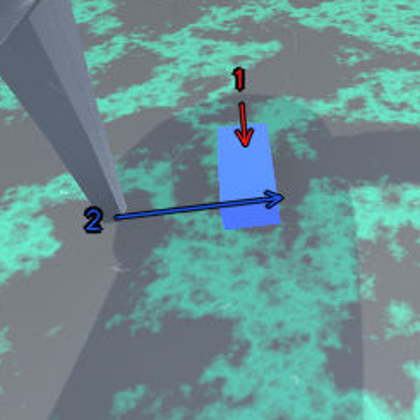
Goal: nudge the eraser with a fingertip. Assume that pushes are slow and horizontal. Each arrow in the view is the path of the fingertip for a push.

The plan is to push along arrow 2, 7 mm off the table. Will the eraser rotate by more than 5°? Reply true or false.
true

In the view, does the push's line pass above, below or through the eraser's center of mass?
Below it

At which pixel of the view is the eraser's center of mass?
[247, 172]

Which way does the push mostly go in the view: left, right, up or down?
right

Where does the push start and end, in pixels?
From [116, 217] to [280, 197]
